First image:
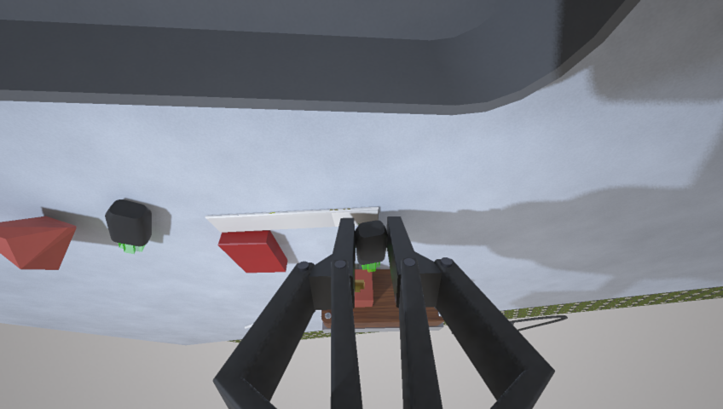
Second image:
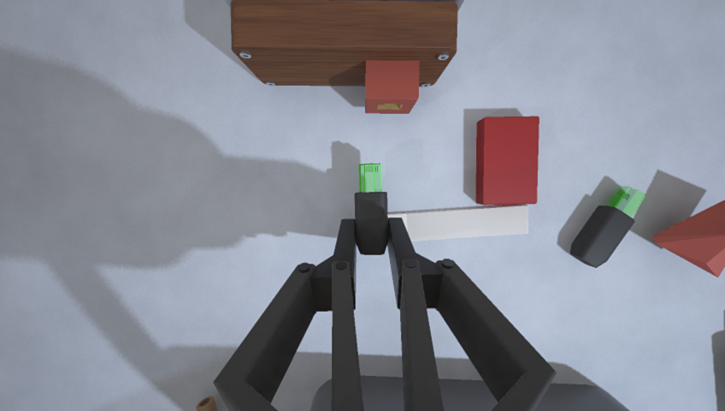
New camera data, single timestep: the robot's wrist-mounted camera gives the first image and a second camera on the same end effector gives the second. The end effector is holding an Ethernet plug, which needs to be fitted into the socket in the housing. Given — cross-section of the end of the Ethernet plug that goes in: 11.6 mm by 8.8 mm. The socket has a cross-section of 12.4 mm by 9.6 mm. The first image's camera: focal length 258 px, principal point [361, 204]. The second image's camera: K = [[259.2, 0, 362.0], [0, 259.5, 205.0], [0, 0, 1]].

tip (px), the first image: [370, 264]
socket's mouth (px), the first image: [356, 284]
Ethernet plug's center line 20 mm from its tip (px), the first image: [370, 251]
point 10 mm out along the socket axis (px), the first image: [356, 280]
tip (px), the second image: [370, 164]
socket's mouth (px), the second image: [389, 107]
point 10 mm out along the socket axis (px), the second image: [389, 126]
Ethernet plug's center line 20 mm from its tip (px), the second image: [371, 201]
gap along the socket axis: 29.0 mm
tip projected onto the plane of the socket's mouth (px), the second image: [370, 109]
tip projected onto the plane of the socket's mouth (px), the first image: [368, 278]
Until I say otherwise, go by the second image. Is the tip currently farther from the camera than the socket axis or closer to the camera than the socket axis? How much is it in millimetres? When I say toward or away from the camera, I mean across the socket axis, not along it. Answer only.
3.8 mm farther
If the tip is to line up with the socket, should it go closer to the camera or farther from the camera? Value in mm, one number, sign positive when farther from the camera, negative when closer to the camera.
-3.8
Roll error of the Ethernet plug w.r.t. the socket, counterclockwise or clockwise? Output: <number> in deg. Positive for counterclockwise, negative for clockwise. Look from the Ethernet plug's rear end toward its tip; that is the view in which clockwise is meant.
9.3
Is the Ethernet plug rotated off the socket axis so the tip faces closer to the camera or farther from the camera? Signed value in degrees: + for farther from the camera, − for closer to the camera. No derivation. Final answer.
0.2
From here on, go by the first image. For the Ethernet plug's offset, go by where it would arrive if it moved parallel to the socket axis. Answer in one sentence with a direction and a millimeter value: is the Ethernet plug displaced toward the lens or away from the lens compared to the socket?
It is displaced 5.2 mm away from the lens.
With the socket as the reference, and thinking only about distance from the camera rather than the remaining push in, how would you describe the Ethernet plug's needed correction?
Closer to the camera
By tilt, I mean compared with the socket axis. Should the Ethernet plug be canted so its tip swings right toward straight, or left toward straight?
Left
